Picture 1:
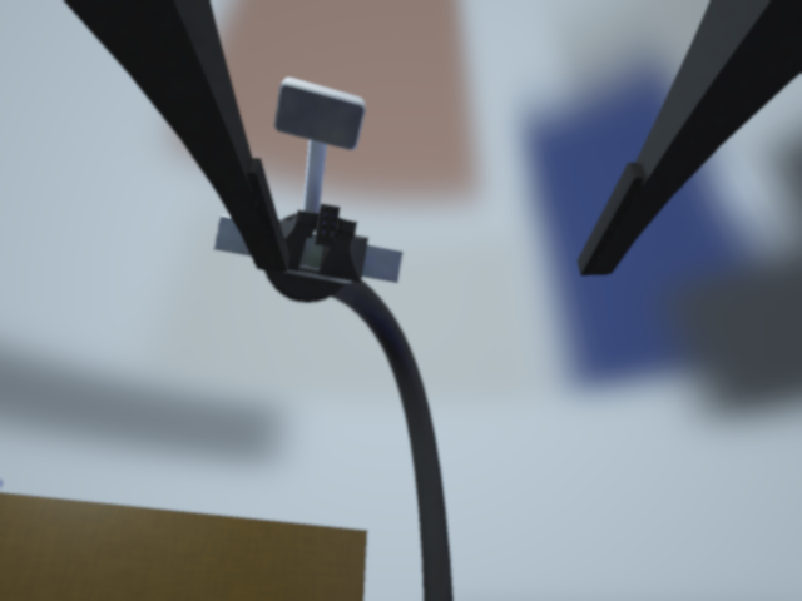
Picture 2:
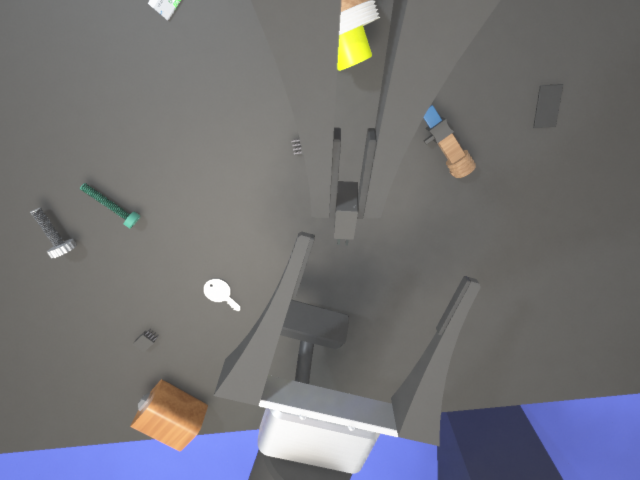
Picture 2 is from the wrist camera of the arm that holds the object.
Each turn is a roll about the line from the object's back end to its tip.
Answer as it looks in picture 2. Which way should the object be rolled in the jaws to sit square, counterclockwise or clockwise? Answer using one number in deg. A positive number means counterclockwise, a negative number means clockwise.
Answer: +2.3
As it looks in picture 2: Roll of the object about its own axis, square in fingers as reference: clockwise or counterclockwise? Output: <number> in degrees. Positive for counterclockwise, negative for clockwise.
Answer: -2.3
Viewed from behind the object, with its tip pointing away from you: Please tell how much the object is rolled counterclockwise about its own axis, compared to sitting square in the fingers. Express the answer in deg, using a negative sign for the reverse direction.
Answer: -2.3
